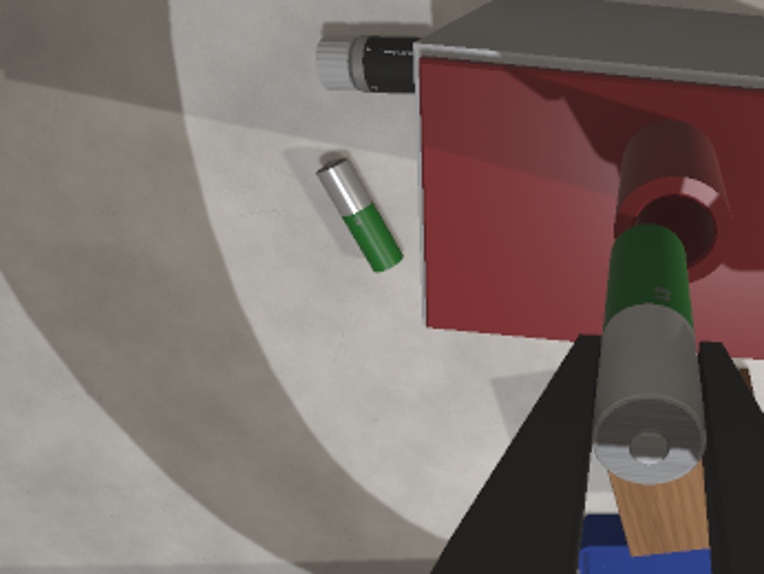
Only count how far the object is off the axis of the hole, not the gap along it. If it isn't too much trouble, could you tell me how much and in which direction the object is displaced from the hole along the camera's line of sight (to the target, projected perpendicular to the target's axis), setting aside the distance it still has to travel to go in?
4.9 mm away from the camera
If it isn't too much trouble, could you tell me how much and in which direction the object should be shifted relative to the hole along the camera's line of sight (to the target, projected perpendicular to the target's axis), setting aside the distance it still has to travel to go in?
4.9 mm toward the camera
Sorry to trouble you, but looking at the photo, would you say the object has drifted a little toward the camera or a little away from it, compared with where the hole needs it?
away
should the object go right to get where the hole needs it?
yes
